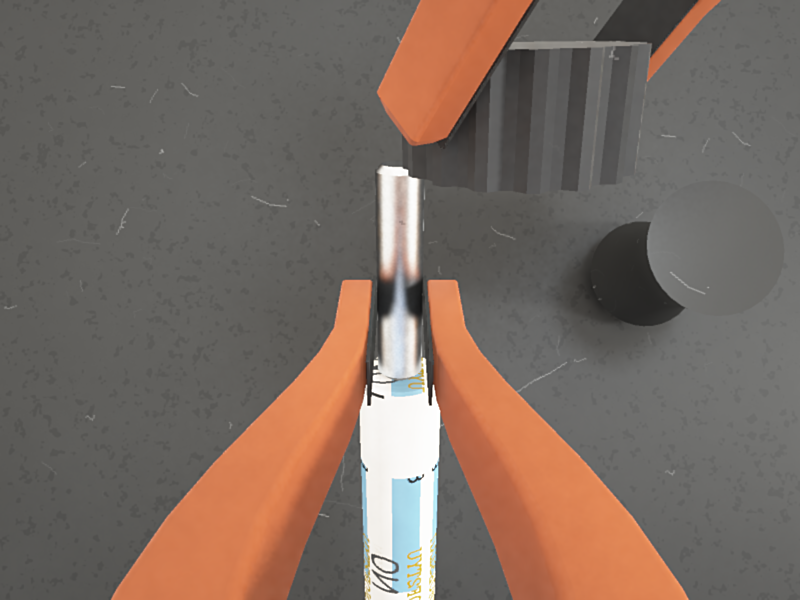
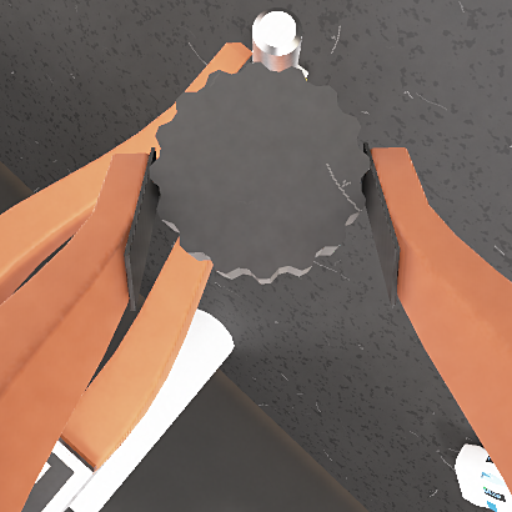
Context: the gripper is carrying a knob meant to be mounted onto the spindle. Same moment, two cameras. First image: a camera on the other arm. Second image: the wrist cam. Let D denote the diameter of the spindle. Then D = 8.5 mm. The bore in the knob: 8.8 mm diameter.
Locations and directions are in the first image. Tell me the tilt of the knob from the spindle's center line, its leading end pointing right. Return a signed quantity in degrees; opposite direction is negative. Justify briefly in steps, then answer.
Leading end at (515, 166)
10 mm back along its center line: (519, 88)
If it were straight, that would be at (521, 88)
The difference has a component of 1.8 px left
At about 7.88 px/mm, that's 1.8 / 7.88 = 0.2 mm
Its rear end leans asin(0.2 / 10) = 1° that way, so its leading end points right
So: 1
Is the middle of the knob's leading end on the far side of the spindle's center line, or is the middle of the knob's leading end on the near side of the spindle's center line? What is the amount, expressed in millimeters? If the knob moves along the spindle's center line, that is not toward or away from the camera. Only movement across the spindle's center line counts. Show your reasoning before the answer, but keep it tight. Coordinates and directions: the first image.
The first image: leading end at (515, 166), spindle at (399, 163)
The second image: leading end at (261, 185), spindle at (277, 29)
Let g be the gap along the axis, d the offset away from the first image's camera, and s the offset to the right in the first image
s ≈ 17.4 mm
In the first image it looks -0.3 mm out along the axis: 0.98 g + 0.19 d - 0.02 s = -0.3
In the second image it looks -1.1 mm across the axis (right is positive): 0.67 d + 0.75 s = -1.1
Solving: g = 4.1 mm, d = -21.1 mm
So: 21.1 mm to the near side
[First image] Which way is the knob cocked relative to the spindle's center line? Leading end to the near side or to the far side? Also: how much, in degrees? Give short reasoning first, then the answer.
If it were straight, the knob would be seen about 79° from end-on
It's seen about 78° from end-on
Its rear end leans 79 - 78 = 1° to the near side, so its leading end points to the far side
So: 1 degree to the far side
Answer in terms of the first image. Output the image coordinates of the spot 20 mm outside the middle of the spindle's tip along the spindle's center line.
(399, 36)
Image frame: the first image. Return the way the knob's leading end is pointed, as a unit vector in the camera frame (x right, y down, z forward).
[0.02, 0.92, 0.40]
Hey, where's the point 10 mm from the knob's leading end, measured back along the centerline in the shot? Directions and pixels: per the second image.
(260, 174)
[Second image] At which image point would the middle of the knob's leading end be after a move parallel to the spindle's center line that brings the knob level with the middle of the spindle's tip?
(261, 189)
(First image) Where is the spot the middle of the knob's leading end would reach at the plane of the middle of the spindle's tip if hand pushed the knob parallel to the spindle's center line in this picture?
(513, 196)
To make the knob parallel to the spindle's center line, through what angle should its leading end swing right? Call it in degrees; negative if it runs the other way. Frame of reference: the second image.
-1
